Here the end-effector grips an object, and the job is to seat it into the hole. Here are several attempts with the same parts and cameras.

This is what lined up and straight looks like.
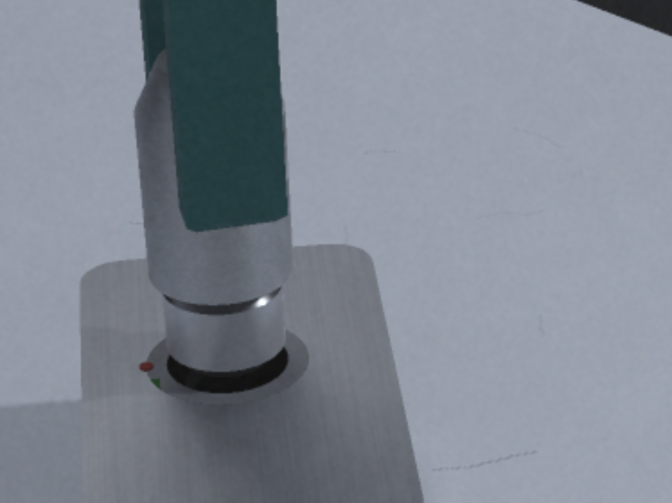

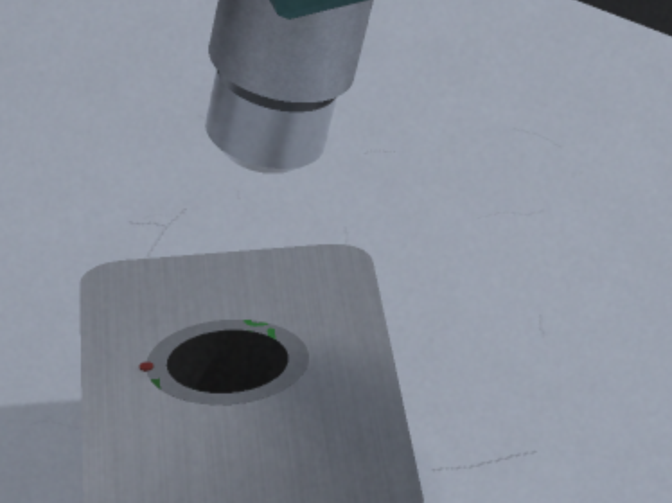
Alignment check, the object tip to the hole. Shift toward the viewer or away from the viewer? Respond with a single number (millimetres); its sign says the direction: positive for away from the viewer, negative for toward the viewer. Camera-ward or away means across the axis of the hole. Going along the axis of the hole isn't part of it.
-9.1
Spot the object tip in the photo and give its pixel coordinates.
(261, 149)
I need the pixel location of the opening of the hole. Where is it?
(227, 361)
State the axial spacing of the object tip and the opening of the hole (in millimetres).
28.0 mm

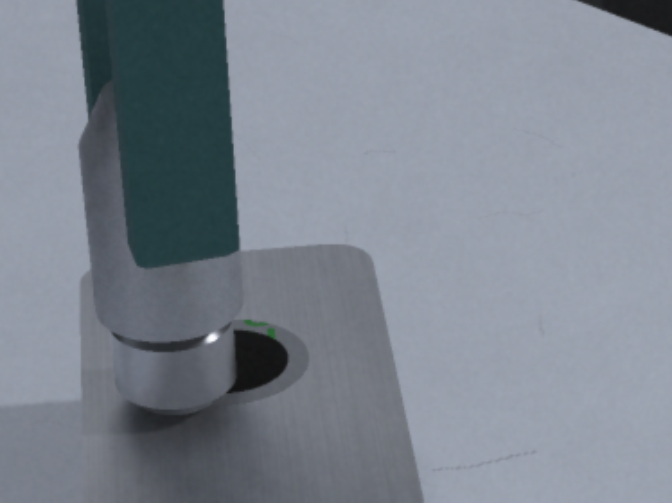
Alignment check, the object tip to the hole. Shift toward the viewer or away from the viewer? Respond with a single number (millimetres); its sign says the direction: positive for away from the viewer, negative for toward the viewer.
9.1
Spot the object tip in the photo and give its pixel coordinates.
(177, 392)
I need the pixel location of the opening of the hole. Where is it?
(227, 361)
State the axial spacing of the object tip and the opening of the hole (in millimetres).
1.1 mm

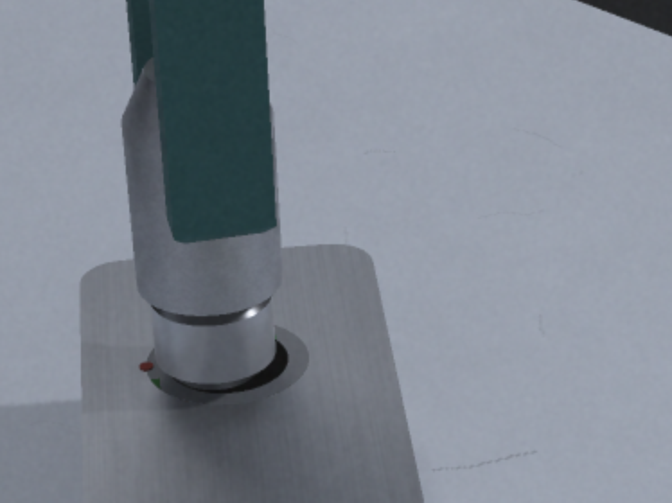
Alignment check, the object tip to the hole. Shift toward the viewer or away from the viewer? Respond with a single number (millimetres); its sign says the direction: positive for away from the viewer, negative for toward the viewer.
3.8
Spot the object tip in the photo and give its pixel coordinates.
(216, 368)
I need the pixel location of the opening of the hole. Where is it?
(227, 361)
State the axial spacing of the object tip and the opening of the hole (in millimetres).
1.3 mm

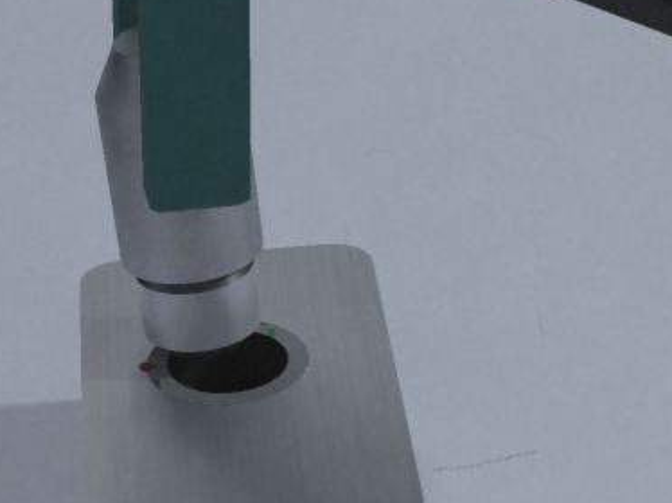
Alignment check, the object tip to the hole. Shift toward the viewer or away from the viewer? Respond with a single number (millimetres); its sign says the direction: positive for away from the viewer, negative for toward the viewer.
-4.1
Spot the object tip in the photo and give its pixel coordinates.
(204, 338)
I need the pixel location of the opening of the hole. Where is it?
(227, 361)
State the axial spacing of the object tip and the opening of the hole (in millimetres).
1.6 mm

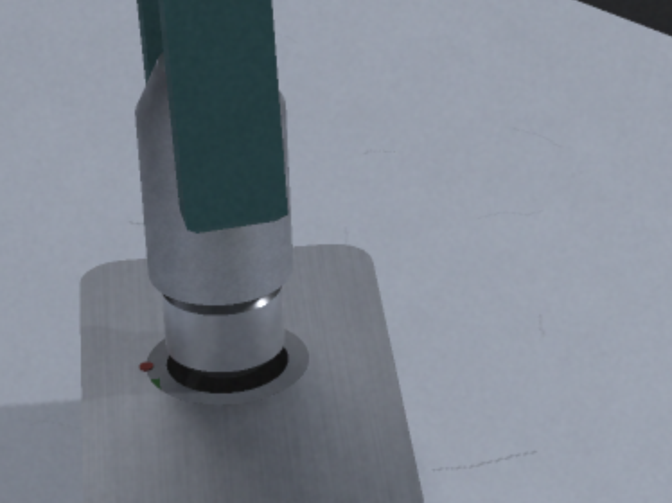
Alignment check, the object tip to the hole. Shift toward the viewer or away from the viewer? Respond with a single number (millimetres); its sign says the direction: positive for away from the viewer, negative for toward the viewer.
-0.1
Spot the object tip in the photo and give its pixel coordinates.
(226, 356)
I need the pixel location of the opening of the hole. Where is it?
(227, 361)
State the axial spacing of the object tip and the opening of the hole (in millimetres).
0.8 mm

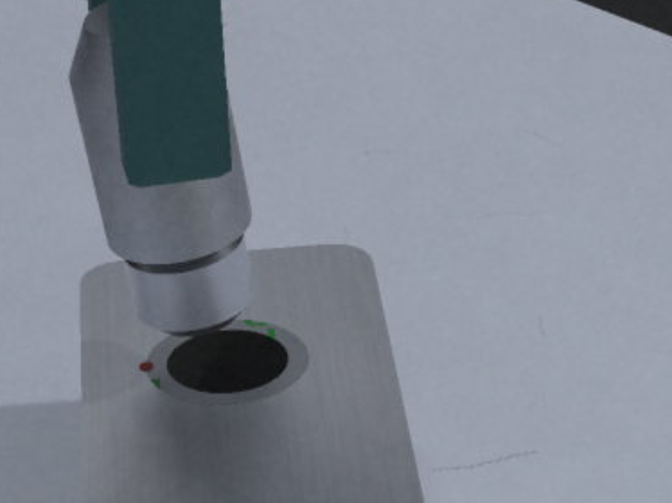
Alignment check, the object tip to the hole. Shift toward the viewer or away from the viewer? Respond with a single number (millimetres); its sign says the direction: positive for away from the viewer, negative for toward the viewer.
1.5
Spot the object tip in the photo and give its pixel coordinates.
(198, 314)
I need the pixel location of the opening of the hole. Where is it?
(227, 361)
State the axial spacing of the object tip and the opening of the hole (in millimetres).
8.8 mm

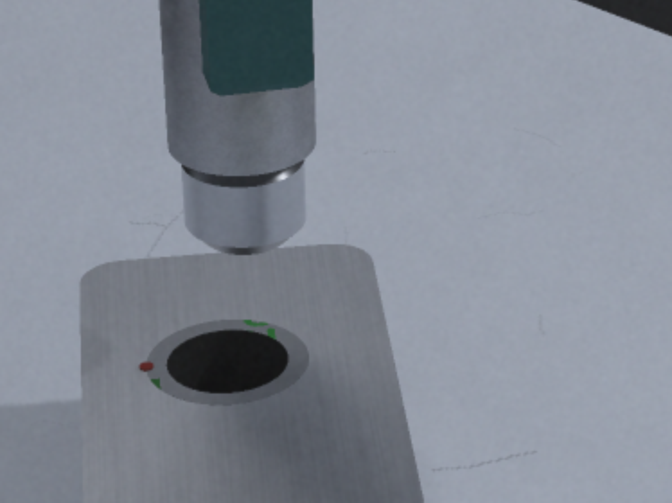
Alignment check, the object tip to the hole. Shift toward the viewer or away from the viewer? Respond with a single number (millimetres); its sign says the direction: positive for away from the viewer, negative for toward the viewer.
-2.5
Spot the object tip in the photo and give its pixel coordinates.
(246, 234)
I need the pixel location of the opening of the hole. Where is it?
(227, 361)
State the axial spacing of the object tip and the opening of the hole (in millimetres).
18.5 mm
